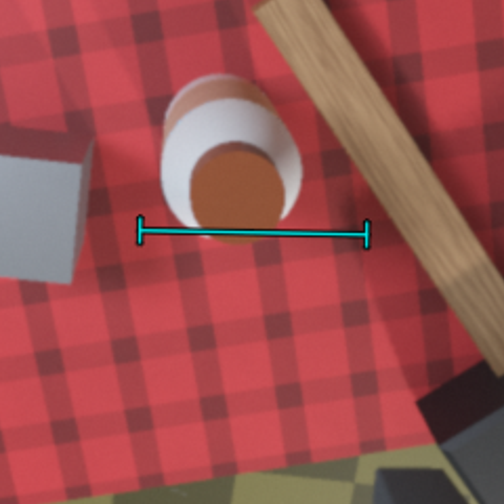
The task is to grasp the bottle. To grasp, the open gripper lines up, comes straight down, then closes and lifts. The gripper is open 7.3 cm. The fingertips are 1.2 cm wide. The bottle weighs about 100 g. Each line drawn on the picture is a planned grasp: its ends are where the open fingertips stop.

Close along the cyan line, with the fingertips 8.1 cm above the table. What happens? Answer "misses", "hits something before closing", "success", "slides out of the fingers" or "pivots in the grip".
slides out of the fingers
